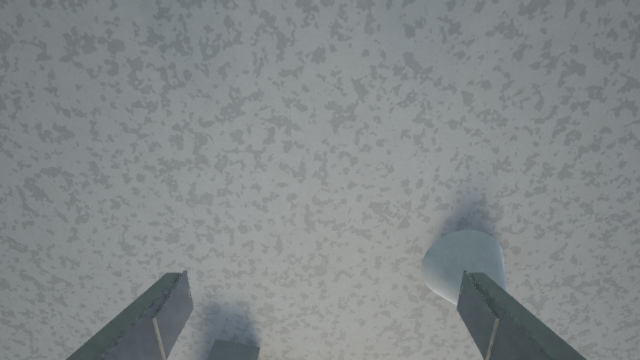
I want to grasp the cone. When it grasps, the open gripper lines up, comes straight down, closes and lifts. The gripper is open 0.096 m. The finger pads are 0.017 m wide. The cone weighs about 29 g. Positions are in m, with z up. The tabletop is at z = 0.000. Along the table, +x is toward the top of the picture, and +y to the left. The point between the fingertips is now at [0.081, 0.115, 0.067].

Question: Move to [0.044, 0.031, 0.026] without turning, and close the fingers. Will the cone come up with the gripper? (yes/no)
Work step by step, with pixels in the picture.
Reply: Open fingertips: [392, 294] and [576, 294]
Their height above the table: 0.026 m
Way in: clear.
The fingers overlap it by 0.017 m from their tips.
Width at the pads: 0.023 m
Once gripped, the pads press on it about 25° from head-on.
Weight: about 29 g
Center of mass: [471, 279], 0.001 m horizontally from the middle of where it's gripped
The pads can hold that.
Answer: yes

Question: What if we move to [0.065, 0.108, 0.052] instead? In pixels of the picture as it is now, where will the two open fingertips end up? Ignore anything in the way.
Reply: [229, 295] and [455, 295]

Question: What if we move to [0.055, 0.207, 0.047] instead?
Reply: [17, 303] and [227, 303]

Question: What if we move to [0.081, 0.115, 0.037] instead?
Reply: [218, 243] and [430, 242]
